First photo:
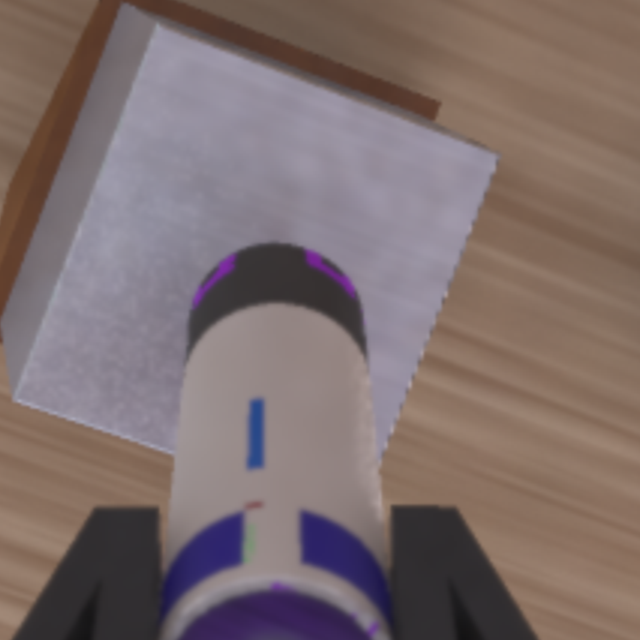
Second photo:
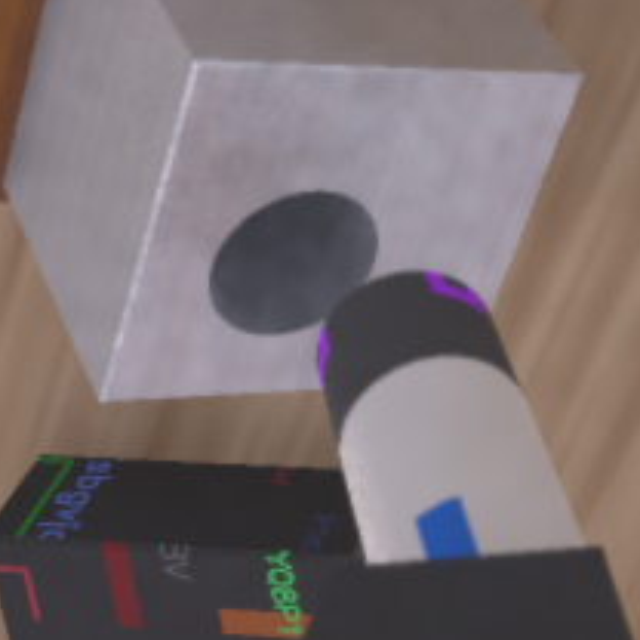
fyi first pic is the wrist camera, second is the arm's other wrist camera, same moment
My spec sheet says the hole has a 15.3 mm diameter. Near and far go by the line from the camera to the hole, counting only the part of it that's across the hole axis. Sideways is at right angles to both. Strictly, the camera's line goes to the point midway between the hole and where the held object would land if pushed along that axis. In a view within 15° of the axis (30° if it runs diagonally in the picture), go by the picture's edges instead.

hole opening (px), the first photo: (271, 325)
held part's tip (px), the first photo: (277, 322)
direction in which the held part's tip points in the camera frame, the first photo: [0.02, -0.31, 0.95]
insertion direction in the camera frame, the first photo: [-0.16, -0.10, 0.98]
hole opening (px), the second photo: (294, 264)
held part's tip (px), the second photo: (405, 345)
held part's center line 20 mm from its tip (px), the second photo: (458, 504)
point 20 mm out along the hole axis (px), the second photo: (388, 423)
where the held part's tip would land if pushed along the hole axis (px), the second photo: (334, 231)
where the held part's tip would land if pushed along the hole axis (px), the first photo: (247, 285)
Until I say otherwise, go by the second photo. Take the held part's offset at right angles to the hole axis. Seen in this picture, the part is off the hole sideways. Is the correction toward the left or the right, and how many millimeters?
Toward the left, 4.2 mm
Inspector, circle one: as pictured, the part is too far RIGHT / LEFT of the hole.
Right
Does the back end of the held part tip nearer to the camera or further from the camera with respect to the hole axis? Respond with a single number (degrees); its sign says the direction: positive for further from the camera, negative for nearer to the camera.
-14
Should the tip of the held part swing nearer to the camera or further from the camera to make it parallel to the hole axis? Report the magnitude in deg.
nearer, 14°
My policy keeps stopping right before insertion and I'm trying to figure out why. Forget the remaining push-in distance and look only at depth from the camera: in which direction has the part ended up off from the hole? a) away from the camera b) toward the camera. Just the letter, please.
b
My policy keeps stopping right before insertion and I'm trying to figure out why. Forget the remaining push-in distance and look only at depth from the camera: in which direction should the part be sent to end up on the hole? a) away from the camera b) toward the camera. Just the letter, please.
a
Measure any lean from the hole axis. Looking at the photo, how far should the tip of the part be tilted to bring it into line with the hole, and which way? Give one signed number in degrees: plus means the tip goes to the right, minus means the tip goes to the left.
-8°
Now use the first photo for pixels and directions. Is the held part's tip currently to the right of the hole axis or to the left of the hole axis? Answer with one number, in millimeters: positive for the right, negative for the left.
-2.2
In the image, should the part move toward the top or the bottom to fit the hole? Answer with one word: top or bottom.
bottom
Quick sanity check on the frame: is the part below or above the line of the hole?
Above
